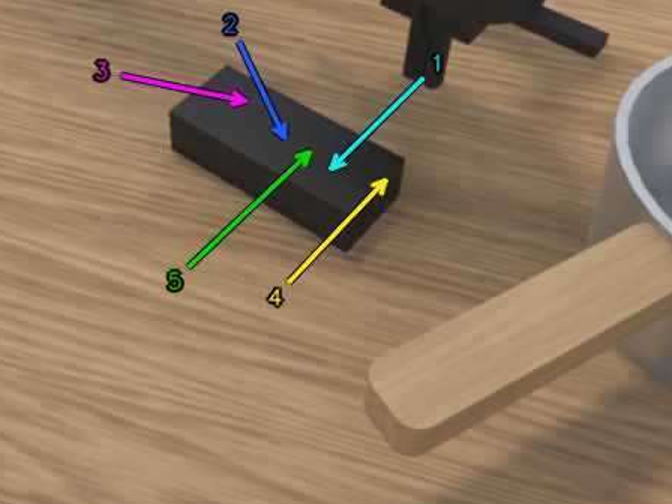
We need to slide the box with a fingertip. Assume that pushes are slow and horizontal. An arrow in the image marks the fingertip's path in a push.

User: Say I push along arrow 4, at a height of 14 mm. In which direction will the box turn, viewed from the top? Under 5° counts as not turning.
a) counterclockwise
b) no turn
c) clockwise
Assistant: a
